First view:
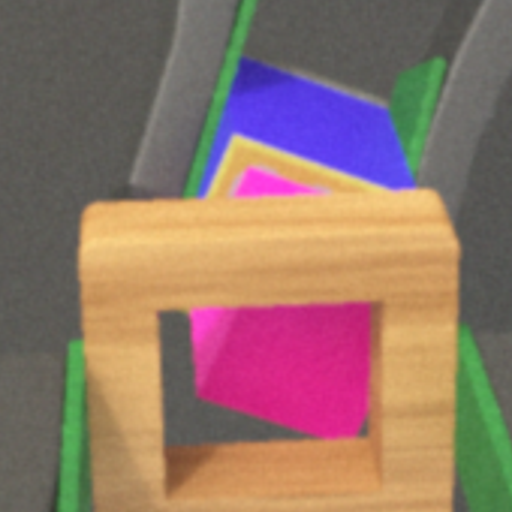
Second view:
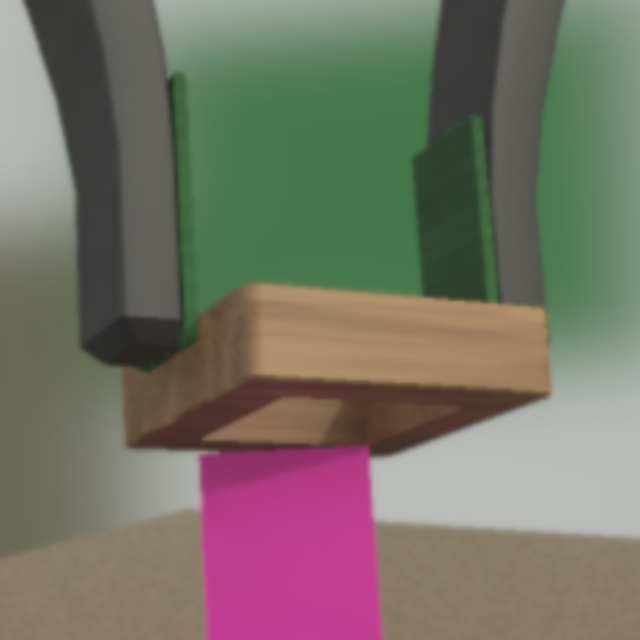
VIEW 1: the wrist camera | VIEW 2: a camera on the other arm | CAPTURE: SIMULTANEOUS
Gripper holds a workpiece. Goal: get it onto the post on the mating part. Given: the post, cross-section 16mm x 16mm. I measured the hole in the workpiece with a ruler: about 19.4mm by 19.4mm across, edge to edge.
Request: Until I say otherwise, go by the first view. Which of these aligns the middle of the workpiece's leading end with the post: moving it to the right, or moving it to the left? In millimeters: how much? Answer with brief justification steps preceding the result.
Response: Leading end at (264, 352), post at (307, 354)
Gap along the axis ≈ 3.8 mm
Pushed straight on, it lands at (261, 331)
Its miss has a component of 40.9 px to the left
Scale that way ≈ 10.61 px/mm
Offset = 40.9 / 10.61 = 3.9 mm
Final answer: 3.9 mm right
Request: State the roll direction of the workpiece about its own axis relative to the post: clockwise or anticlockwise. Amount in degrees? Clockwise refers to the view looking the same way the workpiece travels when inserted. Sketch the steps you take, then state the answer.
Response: Across its leading end, its midline runs from (90, 359) to (438, 344)
Matched to the post, that would run from (101, 297) to (422, 405)
So it's rolled about 24° anticlockwise
Final answer: 24° anticlockwise
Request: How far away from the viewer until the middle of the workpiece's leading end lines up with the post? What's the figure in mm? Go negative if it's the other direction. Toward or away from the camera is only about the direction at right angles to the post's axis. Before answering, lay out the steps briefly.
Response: The first view: leading end at (264, 352), post at (307, 354)
The second view: leading end at (329, 423), post at (280, 465)
Let g be the gap along the axis, d the offset away from the first view's camera, and s the offset to the right in the first view
s ≈ -3.9 mm
In the first view it looks -0.9 mm out along the axis: 0.52 g + 0.85 d + 0.02 s = -0.9
In the second view it looks 3.9 mm out along the axis: 0.98 g - 0.15 d + 0.1 s = 3.9
Solving: g = 3.9 mm, d = -3.3 mm
Final answer: 3.3
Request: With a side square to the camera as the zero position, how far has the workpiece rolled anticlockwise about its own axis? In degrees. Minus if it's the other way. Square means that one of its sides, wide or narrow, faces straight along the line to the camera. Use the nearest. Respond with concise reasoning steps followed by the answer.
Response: Across its leading end, its midline runs from (90, 359) to (438, 344)
Square to the camera, that would run from (92, 376) to (437, 328)
So it's rolled about 6° clockwise
Final answer: -6
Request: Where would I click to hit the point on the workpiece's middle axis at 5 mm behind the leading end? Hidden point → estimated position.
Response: (269, 381)
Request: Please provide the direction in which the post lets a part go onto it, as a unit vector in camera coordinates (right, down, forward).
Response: [-0.03, -0.35, 0.94]
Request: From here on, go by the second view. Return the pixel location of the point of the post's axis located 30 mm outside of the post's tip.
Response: (263, 177)
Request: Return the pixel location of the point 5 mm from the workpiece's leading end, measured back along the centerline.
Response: (325, 374)
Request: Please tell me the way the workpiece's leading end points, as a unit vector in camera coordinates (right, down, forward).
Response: [0.05, 0.98, -0.20]
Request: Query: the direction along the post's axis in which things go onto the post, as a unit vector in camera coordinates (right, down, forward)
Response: [0.05, 0.98, -0.20]
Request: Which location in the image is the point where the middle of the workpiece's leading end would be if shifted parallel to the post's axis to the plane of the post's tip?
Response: (331, 461)
